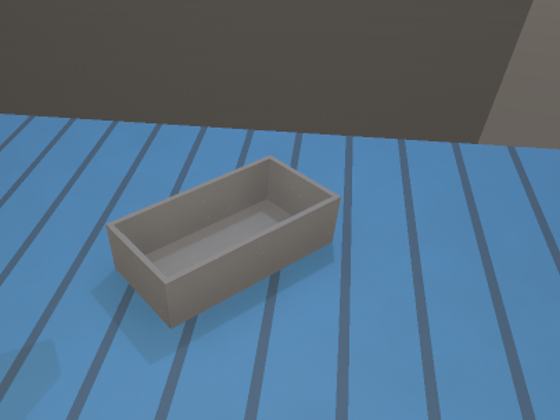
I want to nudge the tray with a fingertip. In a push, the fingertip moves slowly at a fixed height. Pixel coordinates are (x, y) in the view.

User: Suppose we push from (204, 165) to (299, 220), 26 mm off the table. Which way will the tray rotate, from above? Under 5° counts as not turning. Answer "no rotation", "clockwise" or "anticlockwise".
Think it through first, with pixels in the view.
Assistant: In the view, it goes mostly right.
The center of mass is at (225, 239). Projected to the push's height, it's at (225, 226).
The push's line passes above the center of mass.
Pushing right, above the center of mass, turns it clockwise.
Answer: clockwise
